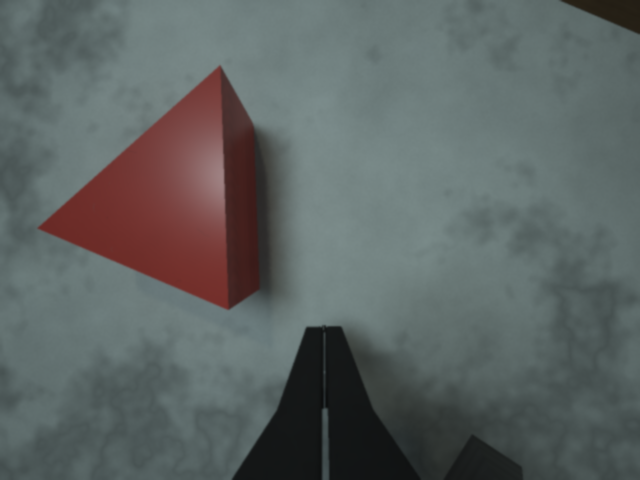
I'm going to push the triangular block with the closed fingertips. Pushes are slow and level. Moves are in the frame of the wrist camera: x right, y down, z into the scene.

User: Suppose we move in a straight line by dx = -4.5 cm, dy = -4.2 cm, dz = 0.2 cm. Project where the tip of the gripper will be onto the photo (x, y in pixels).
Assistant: (219, 234)

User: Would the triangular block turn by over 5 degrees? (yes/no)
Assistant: yes

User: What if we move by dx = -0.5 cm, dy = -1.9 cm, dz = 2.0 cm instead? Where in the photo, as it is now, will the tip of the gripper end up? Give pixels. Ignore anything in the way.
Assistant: (313, 282)

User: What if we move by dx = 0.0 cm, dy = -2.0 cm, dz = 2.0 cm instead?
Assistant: (323, 280)

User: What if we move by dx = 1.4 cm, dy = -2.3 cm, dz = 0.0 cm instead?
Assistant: (356, 280)

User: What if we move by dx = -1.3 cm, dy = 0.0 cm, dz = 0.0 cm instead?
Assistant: (293, 333)

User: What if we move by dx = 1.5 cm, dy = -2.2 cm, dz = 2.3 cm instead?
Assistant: (352, 275)
